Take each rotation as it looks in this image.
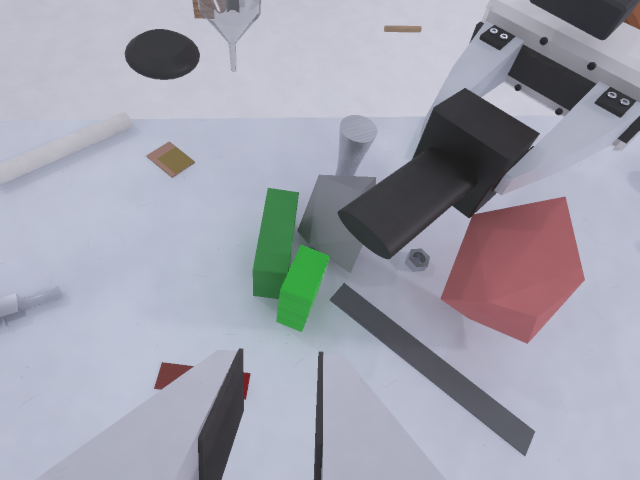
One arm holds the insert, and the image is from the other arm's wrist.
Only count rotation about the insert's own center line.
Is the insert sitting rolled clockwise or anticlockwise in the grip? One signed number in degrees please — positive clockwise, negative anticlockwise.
-0.4
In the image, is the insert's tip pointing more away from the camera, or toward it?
toward
